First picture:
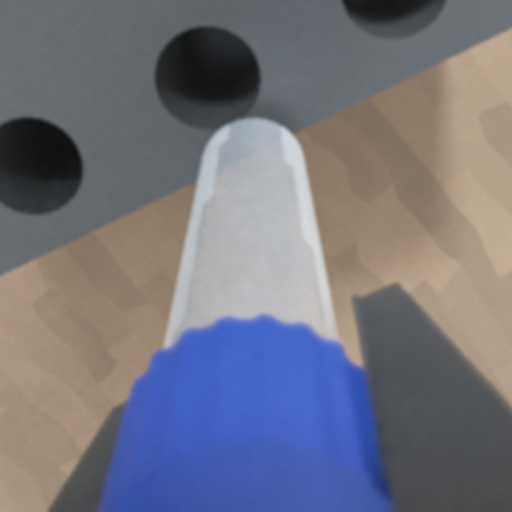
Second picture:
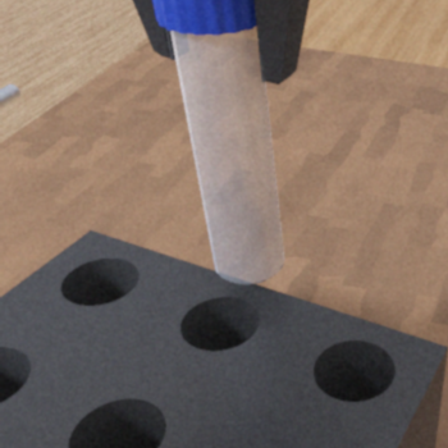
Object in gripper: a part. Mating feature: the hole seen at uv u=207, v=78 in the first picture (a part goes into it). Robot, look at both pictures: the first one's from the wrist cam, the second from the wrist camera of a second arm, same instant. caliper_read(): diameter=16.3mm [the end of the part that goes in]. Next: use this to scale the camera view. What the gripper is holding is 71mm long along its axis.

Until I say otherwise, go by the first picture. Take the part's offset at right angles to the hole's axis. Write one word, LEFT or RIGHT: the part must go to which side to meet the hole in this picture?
LEFT
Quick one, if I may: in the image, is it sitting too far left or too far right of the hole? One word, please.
right
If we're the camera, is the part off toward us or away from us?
away from us
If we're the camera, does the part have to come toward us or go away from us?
toward us
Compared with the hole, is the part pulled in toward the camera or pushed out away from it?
Pushed out
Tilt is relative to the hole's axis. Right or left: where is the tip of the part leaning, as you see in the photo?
left
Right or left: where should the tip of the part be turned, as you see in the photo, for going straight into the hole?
right
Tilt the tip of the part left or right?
Right
